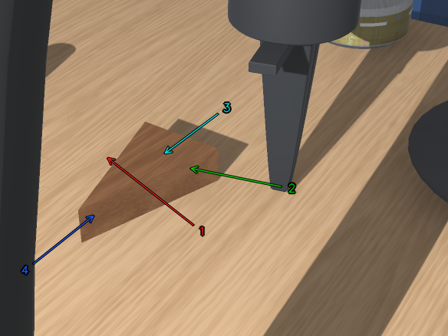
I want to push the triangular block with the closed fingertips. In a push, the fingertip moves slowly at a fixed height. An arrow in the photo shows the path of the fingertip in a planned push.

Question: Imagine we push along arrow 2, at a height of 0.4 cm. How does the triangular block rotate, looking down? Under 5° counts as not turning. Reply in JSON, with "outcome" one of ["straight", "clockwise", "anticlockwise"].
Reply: {"outcome": "anticlockwise"}
